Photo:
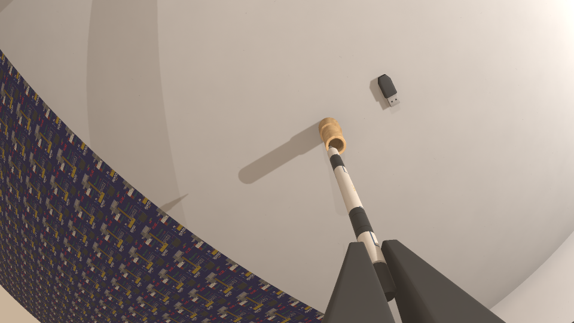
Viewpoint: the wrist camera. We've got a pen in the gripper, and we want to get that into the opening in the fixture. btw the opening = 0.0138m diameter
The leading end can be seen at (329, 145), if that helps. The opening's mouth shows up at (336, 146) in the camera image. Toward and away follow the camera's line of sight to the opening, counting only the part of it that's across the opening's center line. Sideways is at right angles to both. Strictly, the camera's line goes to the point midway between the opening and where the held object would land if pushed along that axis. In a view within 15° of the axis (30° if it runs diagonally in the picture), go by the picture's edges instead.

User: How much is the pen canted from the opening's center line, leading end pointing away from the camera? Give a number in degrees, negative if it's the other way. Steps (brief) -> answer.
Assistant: If it were straight, the pen would be seen about 21° from end-on
It's seen about 22° from end-on
Its rear end leans 22 - 21 = 1° further from the camera, so its leading end points nearer to the camera
Answer: -1

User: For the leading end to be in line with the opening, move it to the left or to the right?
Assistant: Right

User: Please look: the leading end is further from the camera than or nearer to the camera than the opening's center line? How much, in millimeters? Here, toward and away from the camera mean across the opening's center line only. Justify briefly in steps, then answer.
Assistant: Leading end at (329, 145), opening at (336, 146)
Gap along the axis ≈ 33.9 mm
Pushed straight in, it lands at (325, 132)
Its miss has a component of 16.1 px nearer to the camera
Scale that way ≈ 1.05 px/mm
Offset = 16.1 / 1.05 = 15.3 mm
Answer: 15.3 mm nearer

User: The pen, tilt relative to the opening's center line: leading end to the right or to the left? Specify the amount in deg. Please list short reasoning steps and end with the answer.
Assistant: Leading end at (329, 145)
50 mm back along its center line: (341, 173)
If it were straight, that would be at (338, 173)
The difference has a component of 2.5 px to the right
At about 1.63 px/mm, that's 2.5 / 1.63 = 1.5 mm
Its rear end leans asin(1.5 / 50) = 2° that way, so its leading end points to the left
Answer: 2° left
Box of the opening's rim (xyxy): [328, 138, 343, 153]
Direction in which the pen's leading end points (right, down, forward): [0.00, -0.40, 0.92]
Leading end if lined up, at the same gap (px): (341, 160)
